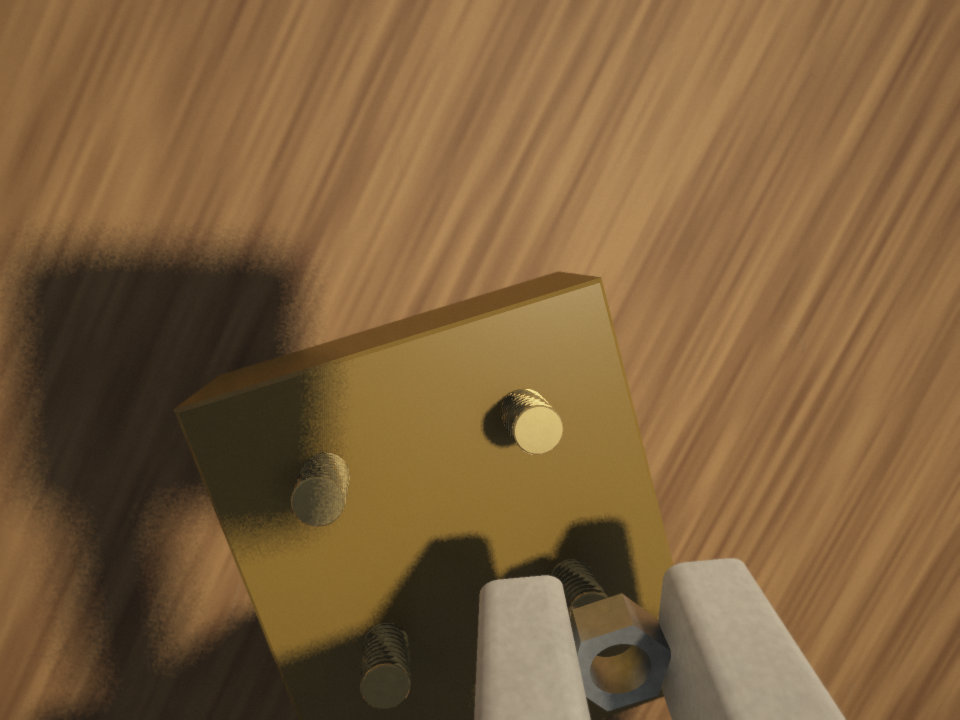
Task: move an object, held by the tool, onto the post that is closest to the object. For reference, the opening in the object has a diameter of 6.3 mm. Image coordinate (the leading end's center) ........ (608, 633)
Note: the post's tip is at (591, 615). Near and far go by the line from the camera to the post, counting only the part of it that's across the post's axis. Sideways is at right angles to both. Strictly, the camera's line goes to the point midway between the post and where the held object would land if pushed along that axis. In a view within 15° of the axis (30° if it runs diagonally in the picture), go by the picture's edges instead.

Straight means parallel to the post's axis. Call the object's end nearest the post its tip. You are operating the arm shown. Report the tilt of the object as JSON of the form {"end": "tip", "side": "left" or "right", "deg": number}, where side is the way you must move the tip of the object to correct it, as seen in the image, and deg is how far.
{"end": "tip", "side": "left", "deg": 8.5}

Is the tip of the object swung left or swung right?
It's swung right.

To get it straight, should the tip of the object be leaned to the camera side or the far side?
Lean it 5.2° to the far side.

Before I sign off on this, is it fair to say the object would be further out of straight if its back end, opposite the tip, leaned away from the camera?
Yes

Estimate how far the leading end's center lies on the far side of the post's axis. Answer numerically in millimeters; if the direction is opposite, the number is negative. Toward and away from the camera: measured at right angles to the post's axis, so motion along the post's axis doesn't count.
-1.6

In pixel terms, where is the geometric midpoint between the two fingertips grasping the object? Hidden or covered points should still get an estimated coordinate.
(610, 626)

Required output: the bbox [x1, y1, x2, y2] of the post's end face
[568, 592, 614, 637]

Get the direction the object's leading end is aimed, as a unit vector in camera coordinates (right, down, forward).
[-0.05, -0.31, 0.95]

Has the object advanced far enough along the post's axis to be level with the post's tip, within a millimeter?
no

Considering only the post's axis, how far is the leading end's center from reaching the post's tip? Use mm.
6.6 mm

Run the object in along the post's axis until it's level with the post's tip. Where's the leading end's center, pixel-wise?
(590, 601)

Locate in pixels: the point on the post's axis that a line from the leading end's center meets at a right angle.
(609, 648)
